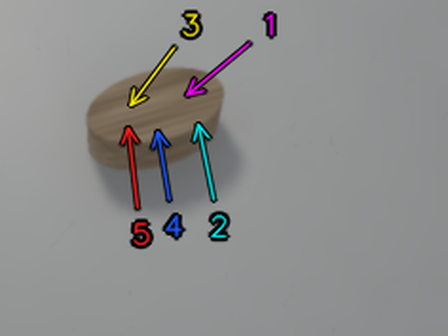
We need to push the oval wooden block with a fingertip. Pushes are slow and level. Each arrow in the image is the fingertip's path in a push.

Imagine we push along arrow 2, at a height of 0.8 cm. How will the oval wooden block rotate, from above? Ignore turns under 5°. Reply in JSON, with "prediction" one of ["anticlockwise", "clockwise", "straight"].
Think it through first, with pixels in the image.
The push goes from [213, 200] to [198, 124].
In the image, it goes mostly up.
The center of mass is at [154, 118]. Projected to the push's height, it's at [154, 124].
The push's line passes right of the center of mass.
Pushing up, right of the center of mass, turns it counterclockwise.
Answer: {"prediction": "anticlockwise"}
